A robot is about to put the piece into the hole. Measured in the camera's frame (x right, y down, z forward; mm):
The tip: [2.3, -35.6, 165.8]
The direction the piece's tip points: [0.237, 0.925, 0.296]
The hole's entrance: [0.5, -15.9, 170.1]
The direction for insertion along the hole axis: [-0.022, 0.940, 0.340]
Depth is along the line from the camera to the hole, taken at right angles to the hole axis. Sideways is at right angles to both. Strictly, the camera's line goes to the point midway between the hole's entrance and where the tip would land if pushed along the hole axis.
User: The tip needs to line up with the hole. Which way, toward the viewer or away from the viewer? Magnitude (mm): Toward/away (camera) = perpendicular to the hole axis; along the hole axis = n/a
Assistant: Toward, 3 mm

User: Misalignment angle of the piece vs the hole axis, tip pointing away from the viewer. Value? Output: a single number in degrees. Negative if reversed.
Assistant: -2

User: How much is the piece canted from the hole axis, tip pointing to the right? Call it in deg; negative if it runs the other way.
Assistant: 15

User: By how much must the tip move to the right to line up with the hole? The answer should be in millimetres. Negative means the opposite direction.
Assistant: -1
